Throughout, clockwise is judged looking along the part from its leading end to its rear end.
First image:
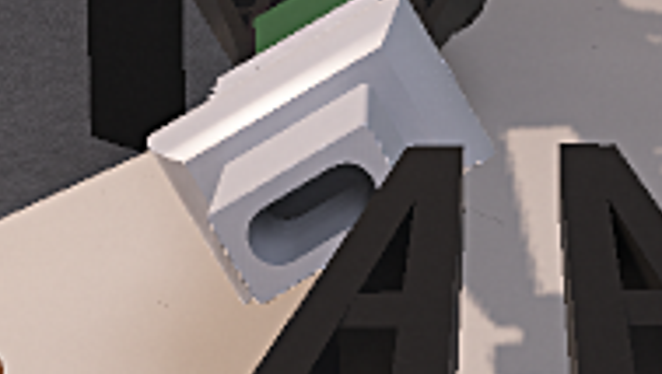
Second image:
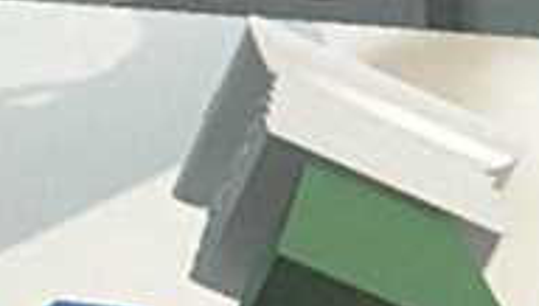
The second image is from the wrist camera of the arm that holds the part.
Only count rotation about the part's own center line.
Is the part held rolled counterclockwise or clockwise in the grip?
Counterclockwise
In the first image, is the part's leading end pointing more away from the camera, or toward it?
Toward
